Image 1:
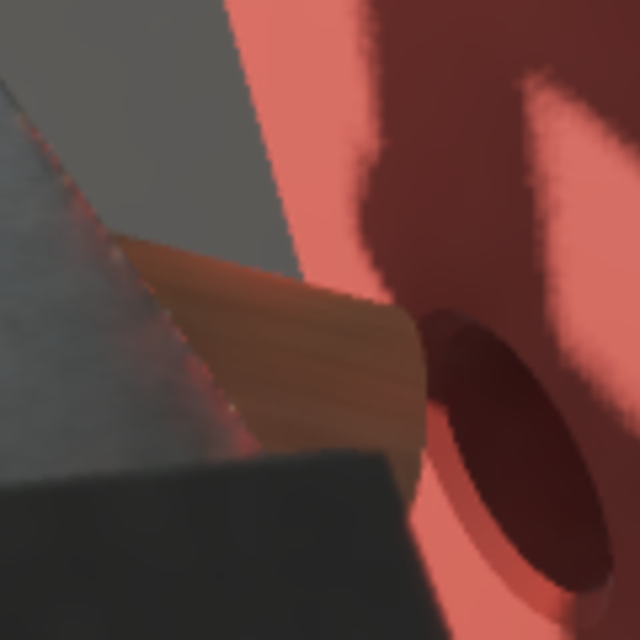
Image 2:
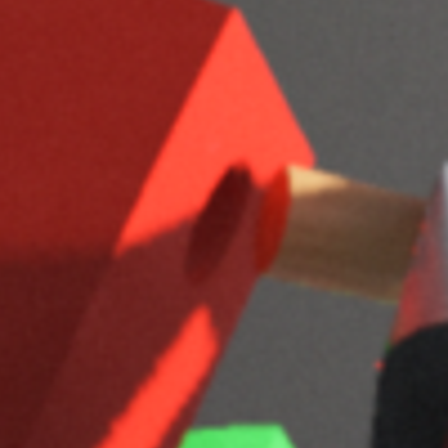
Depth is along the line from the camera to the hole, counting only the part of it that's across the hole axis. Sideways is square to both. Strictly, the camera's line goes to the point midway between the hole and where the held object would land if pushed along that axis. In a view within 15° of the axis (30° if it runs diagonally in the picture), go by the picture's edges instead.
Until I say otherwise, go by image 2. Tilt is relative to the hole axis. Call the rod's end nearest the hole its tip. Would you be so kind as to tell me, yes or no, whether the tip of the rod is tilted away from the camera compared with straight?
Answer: No

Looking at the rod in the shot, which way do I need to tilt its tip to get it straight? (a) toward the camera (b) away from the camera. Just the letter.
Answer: b

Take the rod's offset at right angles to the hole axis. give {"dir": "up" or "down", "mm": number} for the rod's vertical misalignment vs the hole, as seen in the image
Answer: {"dir": "up", "mm": 2.0}

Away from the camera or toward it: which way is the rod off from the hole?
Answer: away

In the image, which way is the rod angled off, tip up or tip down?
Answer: Tip down
